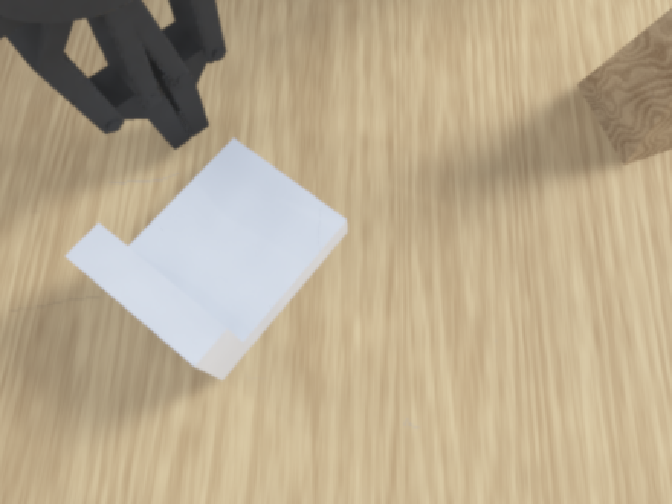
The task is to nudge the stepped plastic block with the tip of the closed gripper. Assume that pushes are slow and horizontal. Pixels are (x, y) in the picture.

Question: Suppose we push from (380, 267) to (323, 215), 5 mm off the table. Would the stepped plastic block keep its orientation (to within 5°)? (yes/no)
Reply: no
